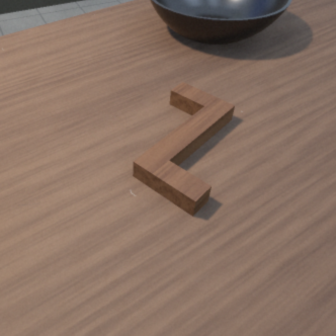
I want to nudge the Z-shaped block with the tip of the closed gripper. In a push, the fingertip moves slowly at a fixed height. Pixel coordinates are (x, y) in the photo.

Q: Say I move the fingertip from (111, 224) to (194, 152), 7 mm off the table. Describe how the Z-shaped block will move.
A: It slides, and turns counterclockwise by about 15° (seen from above).
